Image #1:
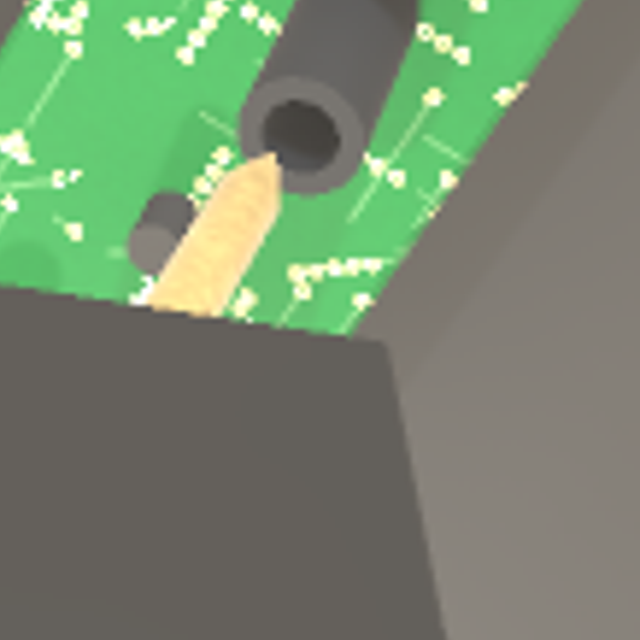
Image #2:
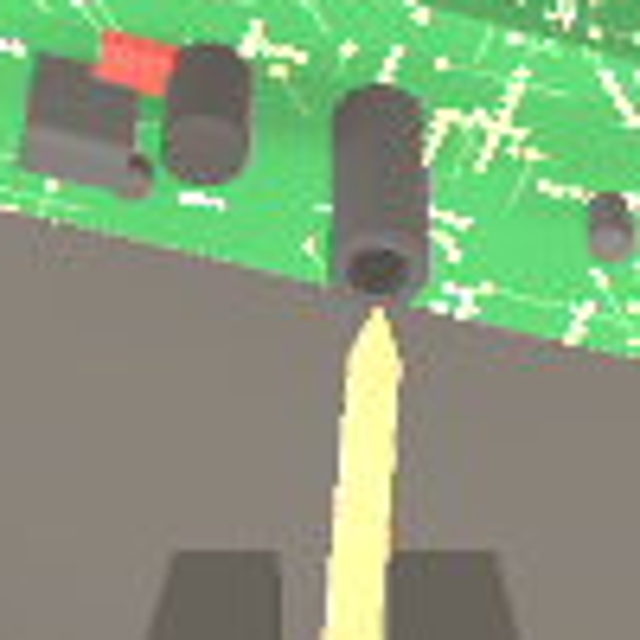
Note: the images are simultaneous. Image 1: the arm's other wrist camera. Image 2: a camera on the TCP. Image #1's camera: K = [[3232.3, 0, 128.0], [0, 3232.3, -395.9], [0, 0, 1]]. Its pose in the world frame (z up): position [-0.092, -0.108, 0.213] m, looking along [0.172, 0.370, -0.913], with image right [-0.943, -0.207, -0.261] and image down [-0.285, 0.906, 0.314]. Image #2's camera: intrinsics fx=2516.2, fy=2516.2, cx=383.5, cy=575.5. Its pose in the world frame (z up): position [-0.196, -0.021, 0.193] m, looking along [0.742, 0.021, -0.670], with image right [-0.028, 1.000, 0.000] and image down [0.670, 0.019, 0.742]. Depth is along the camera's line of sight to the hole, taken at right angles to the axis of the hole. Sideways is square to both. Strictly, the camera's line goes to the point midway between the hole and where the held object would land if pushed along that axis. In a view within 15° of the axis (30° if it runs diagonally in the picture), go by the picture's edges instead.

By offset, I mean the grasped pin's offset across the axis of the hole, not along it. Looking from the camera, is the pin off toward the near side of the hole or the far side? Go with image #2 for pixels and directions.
Far side
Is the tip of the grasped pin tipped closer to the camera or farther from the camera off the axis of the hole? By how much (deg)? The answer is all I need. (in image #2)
closer, 2°
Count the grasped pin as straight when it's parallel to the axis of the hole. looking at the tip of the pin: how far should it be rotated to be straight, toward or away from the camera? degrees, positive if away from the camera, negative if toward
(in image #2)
+2°
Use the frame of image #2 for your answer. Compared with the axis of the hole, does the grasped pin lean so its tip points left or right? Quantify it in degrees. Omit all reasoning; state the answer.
right, 3°
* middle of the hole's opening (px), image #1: (300, 137)
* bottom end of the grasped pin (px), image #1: (272, 157)
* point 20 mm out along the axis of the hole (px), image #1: (213, 325)
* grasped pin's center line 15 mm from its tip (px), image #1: (198, 281)
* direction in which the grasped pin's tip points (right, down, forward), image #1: [0.29, -0.25, 0.92]
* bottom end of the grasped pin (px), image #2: (378, 309)
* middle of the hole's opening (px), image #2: (378, 272)
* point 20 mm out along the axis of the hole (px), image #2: (377, 474)
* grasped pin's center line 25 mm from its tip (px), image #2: (356, 582)
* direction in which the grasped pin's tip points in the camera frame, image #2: [0.05, -0.77, 0.64]
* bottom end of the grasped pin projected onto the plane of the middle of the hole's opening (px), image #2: (378, 282)
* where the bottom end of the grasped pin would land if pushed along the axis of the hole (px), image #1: (283, 132)
